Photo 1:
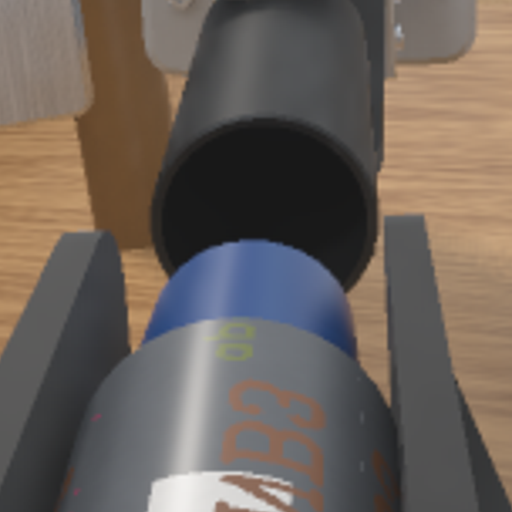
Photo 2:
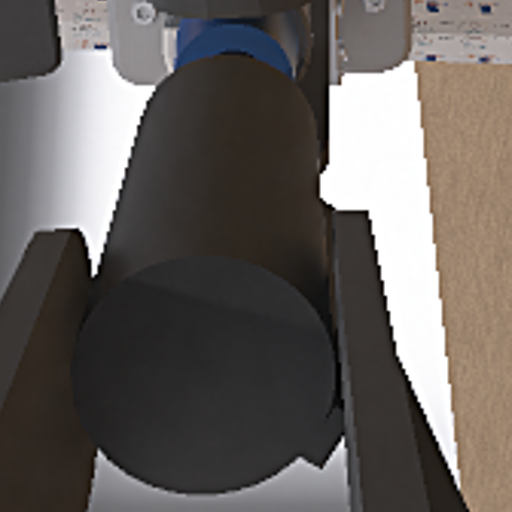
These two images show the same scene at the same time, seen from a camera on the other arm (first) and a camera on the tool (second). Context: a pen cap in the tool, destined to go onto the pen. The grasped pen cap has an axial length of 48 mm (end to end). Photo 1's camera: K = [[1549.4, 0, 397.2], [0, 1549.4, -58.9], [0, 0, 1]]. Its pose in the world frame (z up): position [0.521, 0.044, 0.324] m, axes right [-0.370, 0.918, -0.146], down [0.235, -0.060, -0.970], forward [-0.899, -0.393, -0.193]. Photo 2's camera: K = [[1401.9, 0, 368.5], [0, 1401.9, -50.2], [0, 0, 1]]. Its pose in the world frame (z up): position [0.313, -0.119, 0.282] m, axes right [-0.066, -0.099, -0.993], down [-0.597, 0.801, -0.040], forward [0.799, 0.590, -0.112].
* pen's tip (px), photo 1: [259, 270]
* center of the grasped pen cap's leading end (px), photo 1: [264, 223]
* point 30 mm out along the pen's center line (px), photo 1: [274, 131]
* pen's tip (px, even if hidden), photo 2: [230, 111]
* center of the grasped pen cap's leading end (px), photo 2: [227, 139]
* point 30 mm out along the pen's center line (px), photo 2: [219, 223]
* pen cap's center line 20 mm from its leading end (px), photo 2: [219, 217]
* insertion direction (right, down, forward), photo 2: [-0.06, -0.22, 0.97]
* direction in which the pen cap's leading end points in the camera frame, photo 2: [-0.06, -0.22, 0.97]
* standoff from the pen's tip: 9 mm
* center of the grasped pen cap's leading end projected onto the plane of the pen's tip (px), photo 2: [230, 111]
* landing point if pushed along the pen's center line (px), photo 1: [259, 270]

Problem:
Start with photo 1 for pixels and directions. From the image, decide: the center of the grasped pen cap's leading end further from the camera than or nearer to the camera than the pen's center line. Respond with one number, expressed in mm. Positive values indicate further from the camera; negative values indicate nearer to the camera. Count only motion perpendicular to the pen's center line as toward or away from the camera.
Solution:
0

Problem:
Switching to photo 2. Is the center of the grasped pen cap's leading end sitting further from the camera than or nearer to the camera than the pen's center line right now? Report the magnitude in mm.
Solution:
0 mm
